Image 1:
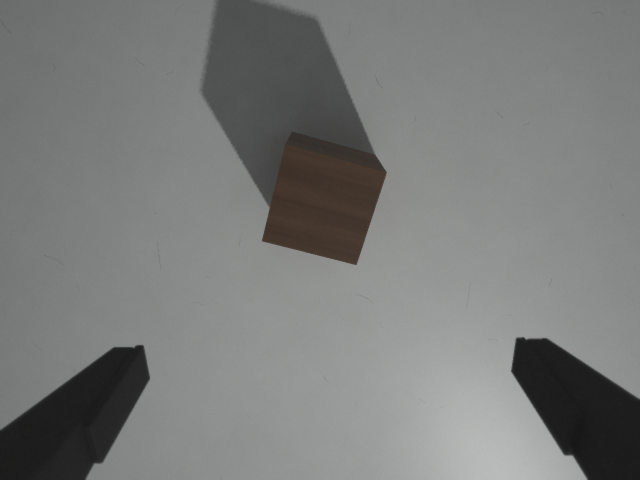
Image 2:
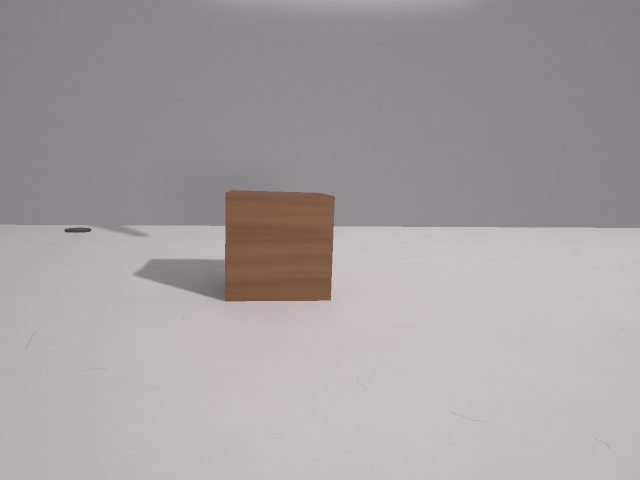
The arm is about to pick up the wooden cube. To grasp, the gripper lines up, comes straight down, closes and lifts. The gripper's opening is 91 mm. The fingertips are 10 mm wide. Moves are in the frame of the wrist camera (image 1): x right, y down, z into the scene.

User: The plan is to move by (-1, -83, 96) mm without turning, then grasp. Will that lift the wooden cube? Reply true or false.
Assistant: false
